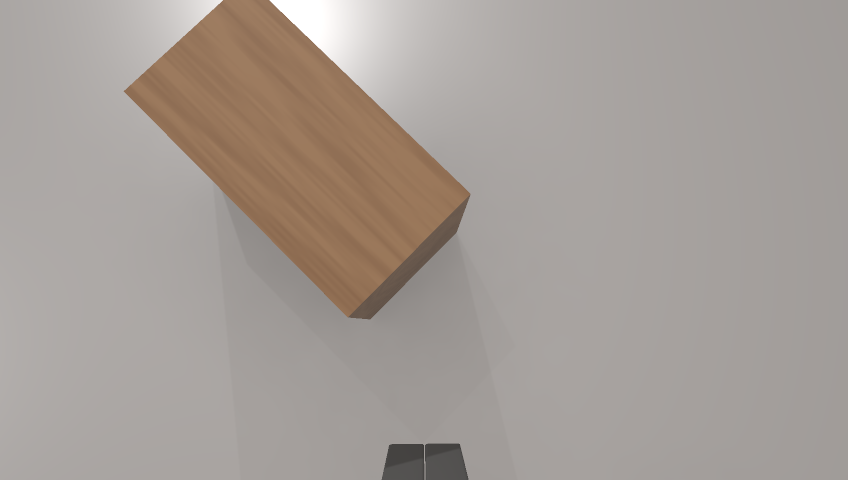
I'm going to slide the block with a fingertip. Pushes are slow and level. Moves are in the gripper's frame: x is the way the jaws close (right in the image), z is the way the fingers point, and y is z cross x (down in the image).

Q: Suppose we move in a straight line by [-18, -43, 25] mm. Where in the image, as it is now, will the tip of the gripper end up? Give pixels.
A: [334, 220]

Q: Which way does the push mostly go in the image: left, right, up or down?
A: up

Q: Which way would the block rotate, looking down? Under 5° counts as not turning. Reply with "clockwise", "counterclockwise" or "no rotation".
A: no rotation
